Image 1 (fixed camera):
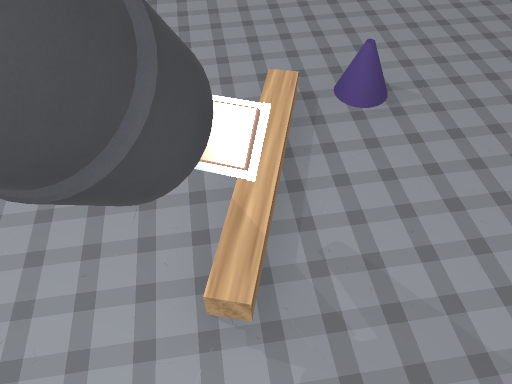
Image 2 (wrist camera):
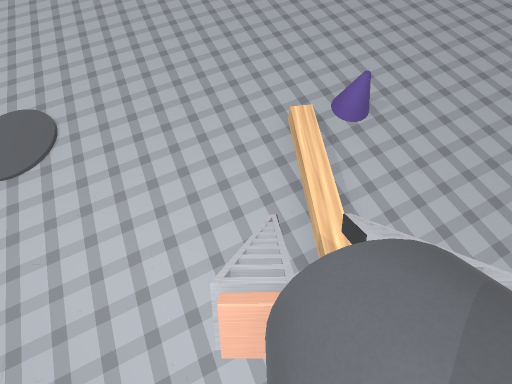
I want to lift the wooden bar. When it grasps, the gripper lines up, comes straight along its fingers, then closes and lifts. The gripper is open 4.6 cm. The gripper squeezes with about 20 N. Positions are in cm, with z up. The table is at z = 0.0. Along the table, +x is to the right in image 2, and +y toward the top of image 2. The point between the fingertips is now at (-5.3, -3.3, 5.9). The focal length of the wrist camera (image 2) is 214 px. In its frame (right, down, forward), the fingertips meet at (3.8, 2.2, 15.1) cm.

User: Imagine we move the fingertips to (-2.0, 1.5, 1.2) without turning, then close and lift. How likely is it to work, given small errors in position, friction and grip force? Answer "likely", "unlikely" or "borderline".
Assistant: likely

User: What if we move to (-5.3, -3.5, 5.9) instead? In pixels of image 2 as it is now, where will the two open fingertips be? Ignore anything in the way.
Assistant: (277, 225) and (342, 224)

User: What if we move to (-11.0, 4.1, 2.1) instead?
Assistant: (215, 162) and (260, 162)

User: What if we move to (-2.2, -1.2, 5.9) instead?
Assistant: (317, 194) and (378, 193)

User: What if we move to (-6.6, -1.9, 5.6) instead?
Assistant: (258, 206) and (320, 205)

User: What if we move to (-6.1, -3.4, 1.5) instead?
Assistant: (264, 237) and (315, 236)

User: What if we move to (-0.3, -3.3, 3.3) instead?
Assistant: (336, 232) and (392, 231)
